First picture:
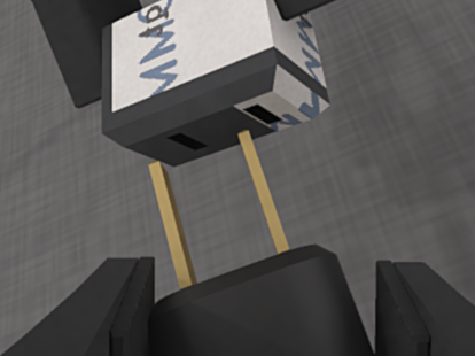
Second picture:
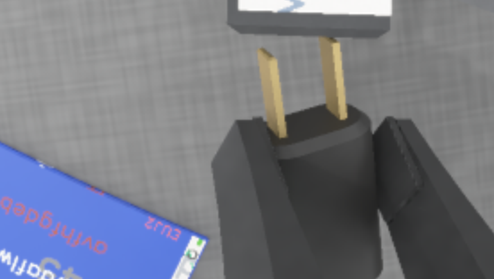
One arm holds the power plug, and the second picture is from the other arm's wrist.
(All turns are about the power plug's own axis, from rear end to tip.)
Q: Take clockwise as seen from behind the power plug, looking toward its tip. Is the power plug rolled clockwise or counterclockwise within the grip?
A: counterclockwise
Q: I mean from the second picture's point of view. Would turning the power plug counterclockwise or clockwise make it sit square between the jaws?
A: counterclockwise
